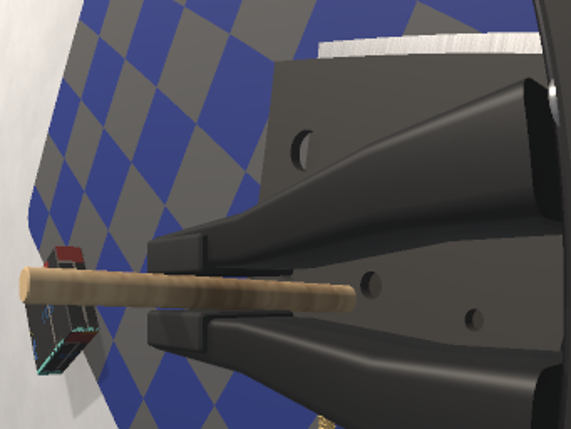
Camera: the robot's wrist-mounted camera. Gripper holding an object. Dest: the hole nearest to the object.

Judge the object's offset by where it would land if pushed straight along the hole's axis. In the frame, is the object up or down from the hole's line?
It's down from the line in the frame.
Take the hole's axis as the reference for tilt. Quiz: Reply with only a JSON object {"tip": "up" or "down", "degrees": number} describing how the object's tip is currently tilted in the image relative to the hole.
{"tip": "down", "degrees": 2}
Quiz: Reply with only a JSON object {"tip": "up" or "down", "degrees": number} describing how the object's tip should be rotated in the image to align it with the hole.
{"tip": "up", "degrees": 2}
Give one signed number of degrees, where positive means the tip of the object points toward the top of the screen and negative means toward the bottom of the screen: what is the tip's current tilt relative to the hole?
-2
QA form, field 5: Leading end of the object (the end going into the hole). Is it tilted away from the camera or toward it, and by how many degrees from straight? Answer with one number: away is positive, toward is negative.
-2°
